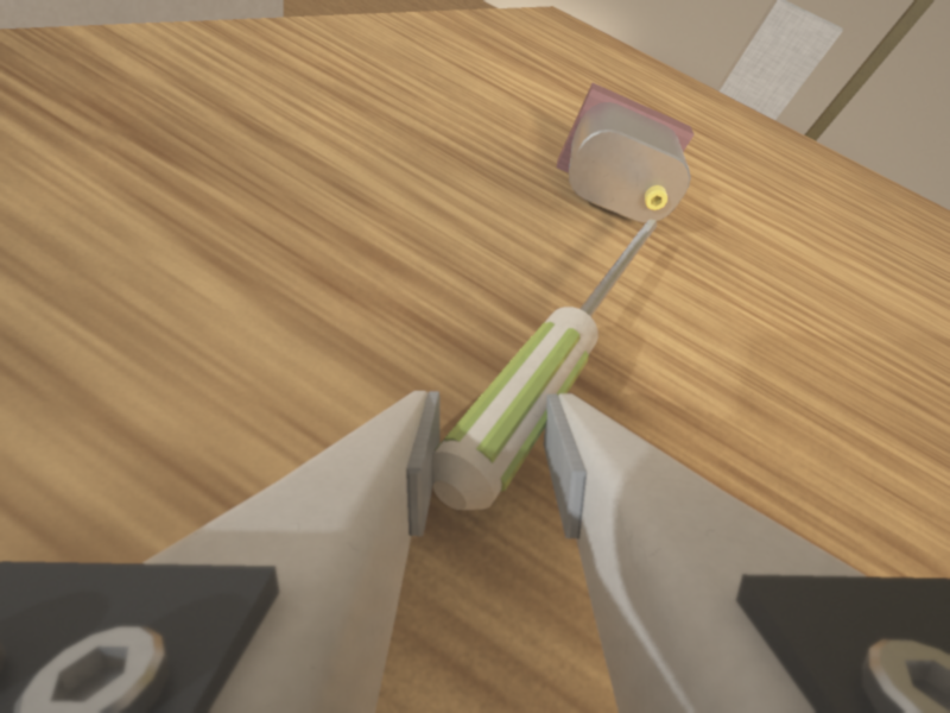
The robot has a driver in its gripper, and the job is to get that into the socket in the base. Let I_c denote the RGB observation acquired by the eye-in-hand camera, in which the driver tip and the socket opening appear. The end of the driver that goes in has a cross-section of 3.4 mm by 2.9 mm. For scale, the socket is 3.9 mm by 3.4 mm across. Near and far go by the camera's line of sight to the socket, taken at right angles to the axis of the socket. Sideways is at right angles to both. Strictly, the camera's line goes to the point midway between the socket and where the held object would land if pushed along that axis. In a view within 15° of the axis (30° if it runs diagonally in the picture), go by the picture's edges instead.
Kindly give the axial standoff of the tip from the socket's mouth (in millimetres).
12 mm
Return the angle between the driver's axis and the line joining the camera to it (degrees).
22°
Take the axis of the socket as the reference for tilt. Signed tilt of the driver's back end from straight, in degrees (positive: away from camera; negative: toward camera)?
-13°
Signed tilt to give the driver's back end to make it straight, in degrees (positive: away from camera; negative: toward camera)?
+13°
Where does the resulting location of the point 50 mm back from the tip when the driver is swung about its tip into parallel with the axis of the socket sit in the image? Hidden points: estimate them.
(669, 326)
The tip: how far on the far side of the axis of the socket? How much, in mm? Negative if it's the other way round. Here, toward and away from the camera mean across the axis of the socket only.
+1
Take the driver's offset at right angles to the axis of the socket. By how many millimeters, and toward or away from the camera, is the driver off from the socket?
1 mm away from the camera.
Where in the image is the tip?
(651, 223)
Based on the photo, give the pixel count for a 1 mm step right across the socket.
3.4
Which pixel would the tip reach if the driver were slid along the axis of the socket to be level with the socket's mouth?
(648, 206)
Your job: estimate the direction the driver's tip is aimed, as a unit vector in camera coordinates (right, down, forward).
[0.50, -0.53, 0.69]
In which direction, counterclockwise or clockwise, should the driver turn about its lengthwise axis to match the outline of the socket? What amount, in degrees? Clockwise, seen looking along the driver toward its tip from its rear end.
Hard to tell from this view: somewhere between 38° clockwise and 8° clockwise. I'd look again from closer, or from another side.
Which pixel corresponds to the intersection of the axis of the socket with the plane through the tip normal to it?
(659, 217)
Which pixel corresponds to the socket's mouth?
(656, 200)
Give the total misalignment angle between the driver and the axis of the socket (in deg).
20°
